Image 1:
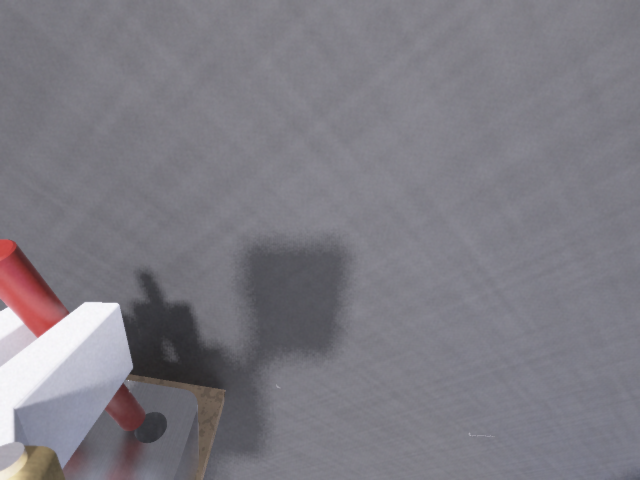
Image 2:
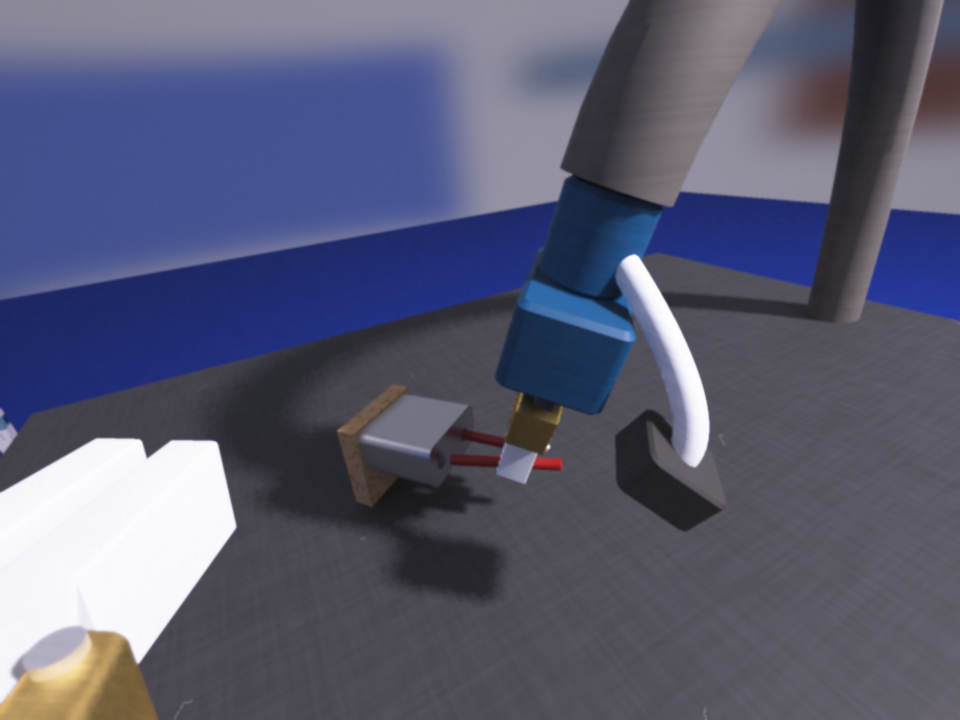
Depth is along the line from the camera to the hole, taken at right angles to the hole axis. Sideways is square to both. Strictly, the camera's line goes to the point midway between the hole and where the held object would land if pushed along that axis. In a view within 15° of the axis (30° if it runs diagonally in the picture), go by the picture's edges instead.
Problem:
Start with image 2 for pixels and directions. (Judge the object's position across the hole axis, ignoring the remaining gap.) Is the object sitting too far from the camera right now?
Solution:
Yes

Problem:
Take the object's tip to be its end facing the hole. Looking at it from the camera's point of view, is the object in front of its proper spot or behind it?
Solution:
behind

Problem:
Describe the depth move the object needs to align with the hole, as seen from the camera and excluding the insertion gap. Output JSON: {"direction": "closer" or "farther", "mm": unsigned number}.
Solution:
{"direction": "closer", "mm": 3.5}

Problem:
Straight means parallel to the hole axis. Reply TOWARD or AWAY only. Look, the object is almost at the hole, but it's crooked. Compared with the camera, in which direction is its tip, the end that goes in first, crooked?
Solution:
TOWARD

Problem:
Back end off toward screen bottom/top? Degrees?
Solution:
Toward screen top, 10°

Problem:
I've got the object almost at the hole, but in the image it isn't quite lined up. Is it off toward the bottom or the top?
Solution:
top

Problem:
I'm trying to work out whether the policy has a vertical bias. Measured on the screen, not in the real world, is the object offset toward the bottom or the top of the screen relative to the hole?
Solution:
Top
